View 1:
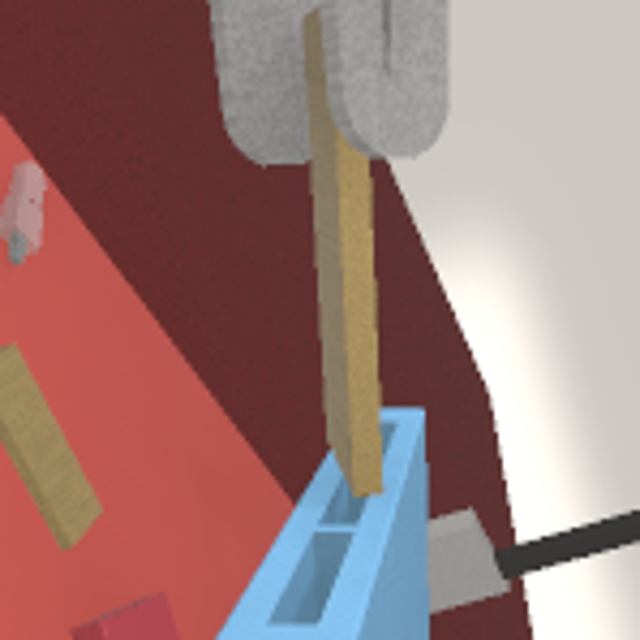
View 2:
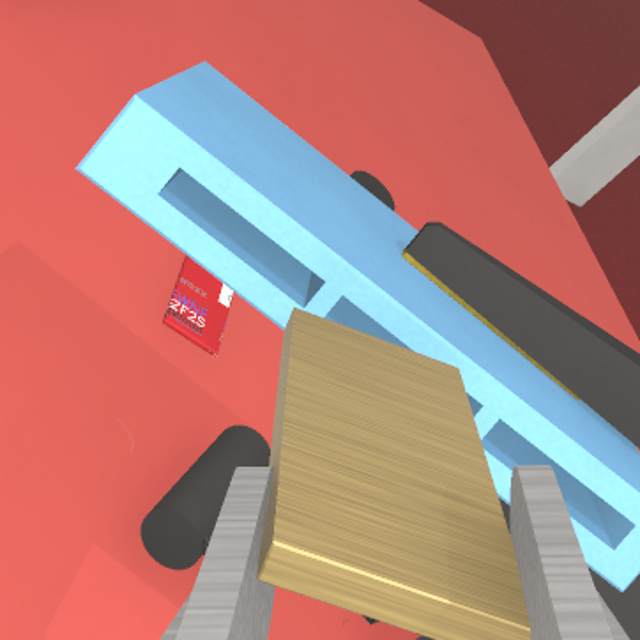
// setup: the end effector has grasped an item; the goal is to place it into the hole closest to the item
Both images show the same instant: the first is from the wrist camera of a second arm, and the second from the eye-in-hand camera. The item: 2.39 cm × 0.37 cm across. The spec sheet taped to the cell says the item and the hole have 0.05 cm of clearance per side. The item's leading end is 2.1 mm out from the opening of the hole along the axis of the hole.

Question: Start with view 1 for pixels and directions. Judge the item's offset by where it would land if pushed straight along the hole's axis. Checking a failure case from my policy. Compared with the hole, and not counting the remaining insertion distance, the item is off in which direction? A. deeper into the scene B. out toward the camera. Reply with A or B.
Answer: A

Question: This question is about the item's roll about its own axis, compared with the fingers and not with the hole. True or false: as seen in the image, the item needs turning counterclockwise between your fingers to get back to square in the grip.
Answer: True

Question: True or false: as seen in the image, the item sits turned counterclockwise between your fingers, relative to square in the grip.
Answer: False

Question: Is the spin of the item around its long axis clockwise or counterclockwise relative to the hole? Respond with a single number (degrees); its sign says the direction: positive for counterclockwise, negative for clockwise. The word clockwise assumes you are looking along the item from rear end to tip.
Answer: 17

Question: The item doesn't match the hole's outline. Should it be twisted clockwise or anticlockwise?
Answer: clockwise

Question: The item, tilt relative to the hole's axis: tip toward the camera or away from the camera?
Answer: Away

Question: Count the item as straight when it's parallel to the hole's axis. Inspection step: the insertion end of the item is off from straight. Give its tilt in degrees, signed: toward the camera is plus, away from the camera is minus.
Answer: -3°

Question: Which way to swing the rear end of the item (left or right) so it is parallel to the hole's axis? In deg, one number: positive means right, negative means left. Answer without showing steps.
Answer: 1
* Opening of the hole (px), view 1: [352, 493]
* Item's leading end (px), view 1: [353, 466]
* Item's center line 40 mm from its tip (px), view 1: [337, 156]
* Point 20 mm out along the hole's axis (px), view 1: [346, 339]
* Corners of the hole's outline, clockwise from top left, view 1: [347, 466], [380, 466], [357, 524], [317, 524]
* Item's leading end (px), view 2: [371, 349]
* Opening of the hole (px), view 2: [402, 363]
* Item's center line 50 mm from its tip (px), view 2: [395, 561]
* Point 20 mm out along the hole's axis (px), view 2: [407, 423]
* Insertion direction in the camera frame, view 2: [-0.03, -0.12, 0.99]
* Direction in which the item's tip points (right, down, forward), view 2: [-0.07, -0.16, 0.99]
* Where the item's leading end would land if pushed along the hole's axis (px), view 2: [371, 344]
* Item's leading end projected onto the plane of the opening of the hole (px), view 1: [353, 481]

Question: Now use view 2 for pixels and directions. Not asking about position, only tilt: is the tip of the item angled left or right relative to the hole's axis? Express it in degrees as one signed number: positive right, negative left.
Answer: -2

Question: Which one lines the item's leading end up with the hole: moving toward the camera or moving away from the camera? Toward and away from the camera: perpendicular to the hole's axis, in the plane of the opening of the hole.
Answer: Away
